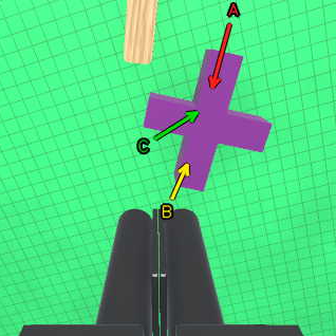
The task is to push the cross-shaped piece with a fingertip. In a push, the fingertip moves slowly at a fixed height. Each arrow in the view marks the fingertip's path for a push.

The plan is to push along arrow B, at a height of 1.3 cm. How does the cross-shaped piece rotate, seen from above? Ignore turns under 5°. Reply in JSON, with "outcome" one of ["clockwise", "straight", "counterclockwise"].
{"outcome": "straight"}
